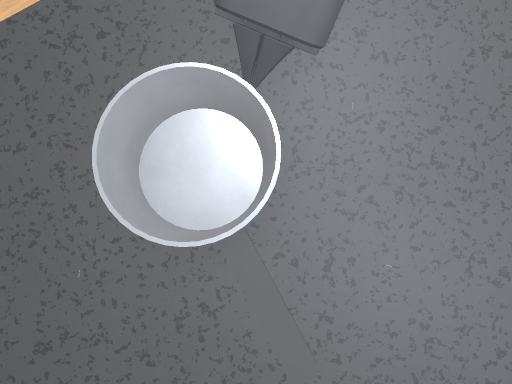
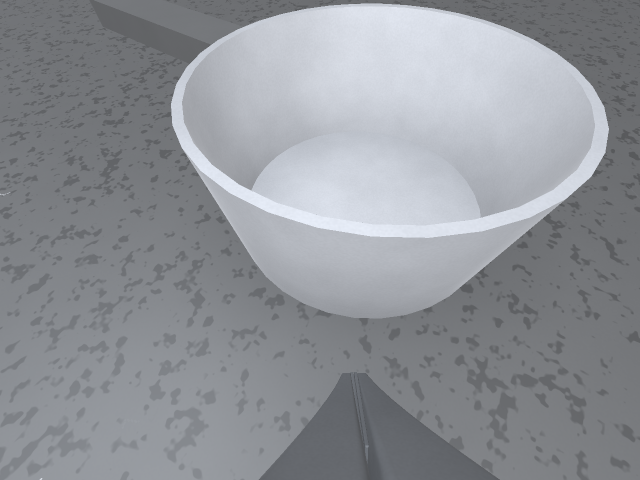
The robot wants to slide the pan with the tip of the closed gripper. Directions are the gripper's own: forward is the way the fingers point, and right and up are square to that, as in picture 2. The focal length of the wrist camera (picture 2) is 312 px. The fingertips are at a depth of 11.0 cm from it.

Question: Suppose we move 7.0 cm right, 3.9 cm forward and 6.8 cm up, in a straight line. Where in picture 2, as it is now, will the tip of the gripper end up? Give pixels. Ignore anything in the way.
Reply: (516, 175)

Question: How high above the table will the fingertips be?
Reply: 3.3 cm

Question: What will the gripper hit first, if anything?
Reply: The pan

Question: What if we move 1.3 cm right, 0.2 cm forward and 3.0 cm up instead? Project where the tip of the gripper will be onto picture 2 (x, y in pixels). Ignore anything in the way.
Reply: (393, 302)
